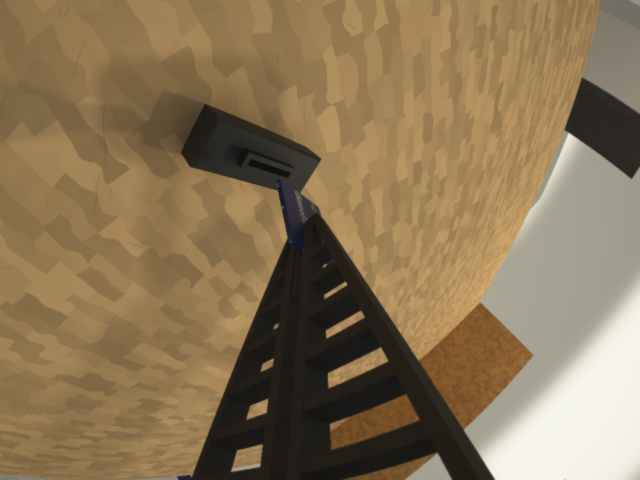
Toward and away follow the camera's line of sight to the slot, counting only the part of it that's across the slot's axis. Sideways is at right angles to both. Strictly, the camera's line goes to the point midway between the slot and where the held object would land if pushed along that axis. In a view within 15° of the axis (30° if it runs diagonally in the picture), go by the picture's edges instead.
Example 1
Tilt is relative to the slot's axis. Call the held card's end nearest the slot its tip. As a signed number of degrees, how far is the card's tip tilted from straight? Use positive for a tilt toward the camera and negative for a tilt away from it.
-12°
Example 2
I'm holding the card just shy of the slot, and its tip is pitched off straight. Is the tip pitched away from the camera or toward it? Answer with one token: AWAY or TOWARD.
AWAY
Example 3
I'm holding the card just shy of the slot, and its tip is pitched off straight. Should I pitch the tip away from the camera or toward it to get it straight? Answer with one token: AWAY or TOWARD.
TOWARD
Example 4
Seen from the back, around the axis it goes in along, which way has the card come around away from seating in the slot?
Clockwise
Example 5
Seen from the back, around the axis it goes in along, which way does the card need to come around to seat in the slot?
Counterclockwise
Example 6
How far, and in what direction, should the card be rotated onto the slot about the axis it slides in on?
10 degrees counterclockwise
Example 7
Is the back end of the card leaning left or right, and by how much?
Left, 20°
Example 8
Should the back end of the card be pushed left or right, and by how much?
Right, 20°
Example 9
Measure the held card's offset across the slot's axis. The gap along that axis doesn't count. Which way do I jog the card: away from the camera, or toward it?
toward
